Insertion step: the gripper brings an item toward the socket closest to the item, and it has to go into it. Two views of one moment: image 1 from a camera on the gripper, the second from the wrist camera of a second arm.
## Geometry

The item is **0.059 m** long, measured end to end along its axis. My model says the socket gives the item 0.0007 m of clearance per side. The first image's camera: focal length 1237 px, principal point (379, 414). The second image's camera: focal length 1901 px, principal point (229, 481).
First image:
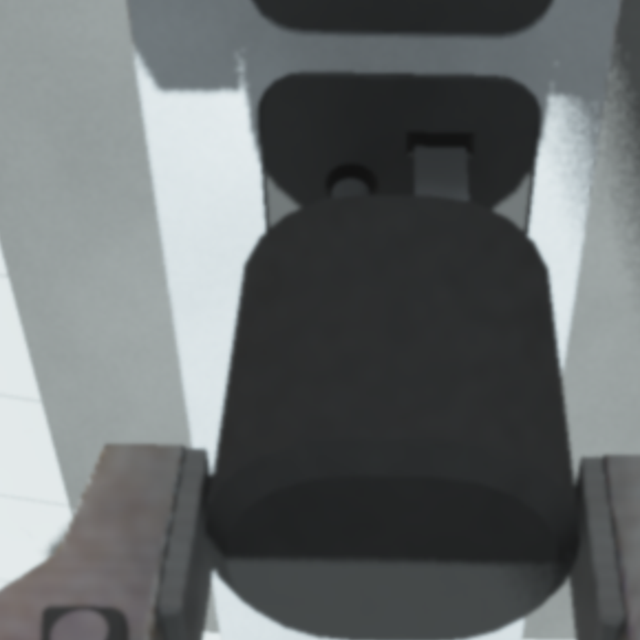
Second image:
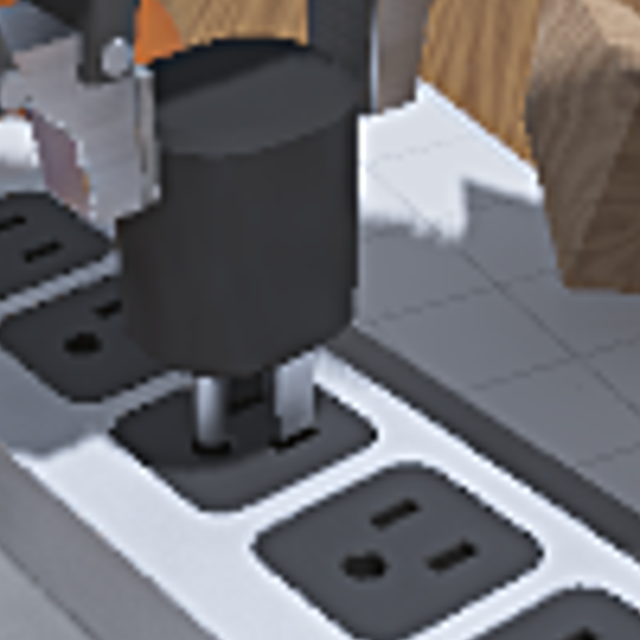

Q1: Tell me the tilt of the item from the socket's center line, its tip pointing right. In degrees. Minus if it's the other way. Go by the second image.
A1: -0.5
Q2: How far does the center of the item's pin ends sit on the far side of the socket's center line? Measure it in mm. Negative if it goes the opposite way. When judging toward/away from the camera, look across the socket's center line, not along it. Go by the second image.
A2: 0.0
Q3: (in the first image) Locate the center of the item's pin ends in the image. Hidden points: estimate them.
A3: (397, 192)
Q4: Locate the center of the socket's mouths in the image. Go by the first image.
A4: (397, 187)
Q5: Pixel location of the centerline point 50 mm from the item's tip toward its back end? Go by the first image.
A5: (392, 495)
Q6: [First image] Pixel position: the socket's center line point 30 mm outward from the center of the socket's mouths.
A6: (394, 345)
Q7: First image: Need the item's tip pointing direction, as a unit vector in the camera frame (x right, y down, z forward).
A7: [0.02, -0.72, 0.69]
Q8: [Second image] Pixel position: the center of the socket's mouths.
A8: (243, 431)
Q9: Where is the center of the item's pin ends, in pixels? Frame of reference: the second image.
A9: (242, 425)
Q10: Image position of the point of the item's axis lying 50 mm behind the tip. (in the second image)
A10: (234, 138)
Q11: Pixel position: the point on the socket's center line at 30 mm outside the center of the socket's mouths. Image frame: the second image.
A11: (236, 267)
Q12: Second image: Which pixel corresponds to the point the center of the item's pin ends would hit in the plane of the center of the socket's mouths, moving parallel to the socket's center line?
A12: (242, 431)
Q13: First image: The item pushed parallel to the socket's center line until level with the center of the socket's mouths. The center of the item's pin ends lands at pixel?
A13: (397, 187)
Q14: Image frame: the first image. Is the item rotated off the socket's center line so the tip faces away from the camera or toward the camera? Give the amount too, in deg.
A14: Toward, 0.6°
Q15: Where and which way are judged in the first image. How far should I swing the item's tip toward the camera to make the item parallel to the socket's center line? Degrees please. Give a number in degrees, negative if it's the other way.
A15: -0.6
